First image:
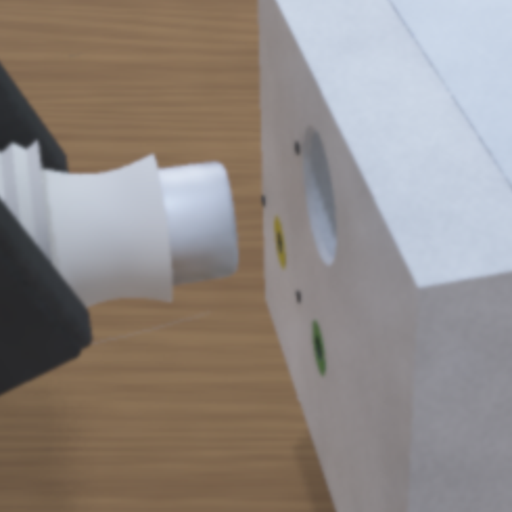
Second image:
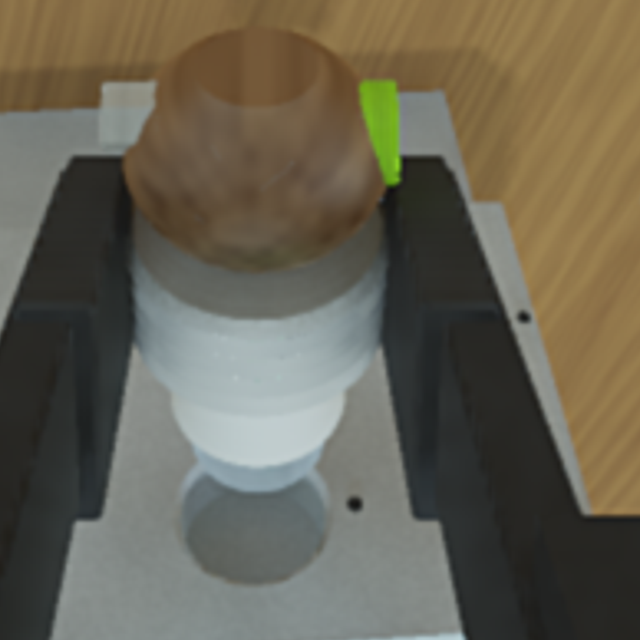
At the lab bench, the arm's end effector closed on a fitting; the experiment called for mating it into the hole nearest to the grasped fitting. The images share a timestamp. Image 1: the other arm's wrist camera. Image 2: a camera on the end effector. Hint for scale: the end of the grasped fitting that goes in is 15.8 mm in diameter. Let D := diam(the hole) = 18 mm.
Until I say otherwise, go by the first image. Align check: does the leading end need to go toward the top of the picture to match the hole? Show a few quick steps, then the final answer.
Leading end at (227, 218), hole at (318, 194)
Gap along the axis ≈ 12.6 mm
Pushed straight in, it lands at (317, 204)
Its miss has a component of 9.4 px toward the bottom of the picture
Scale that way ≈ 7.18 px/mm
Offset = 9.4 / 7.18 = 1.3 mm
Answer: Yes

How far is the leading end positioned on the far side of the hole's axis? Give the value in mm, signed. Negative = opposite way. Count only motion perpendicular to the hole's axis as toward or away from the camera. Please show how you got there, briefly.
The first image: leading end at (227, 218), hole at (318, 194)
The second image: leading end at (257, 436), hole at (252, 512)
Let g be the gap along the axis, d the offset away from the first image's camera, and s the offset downward in the first image
s ≈ 1.3 mm
In the first image it looks 12.7 mm out along the axis: 0.98 g + 0.19 d = 12.7
In the second image it looks 0.6 mm across the axis (right is positive): 0.78 d - 0.63 s = 0.6
Solving: g = 12.6 mm, d = 1.8 mm
Answer: 1.8
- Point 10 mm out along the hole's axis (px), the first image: (247, 205)
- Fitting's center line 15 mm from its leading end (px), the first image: (114, 234)
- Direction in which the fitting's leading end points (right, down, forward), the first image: [0.93, -0.11, 0.35]
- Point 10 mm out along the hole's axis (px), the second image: (252, 465)
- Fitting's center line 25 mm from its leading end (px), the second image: (257, 298)
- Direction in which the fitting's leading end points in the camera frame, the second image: [0.00, 0.77, 0.64]
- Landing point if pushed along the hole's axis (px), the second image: (257, 496)

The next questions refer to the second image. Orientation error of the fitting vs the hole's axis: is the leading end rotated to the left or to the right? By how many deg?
0°
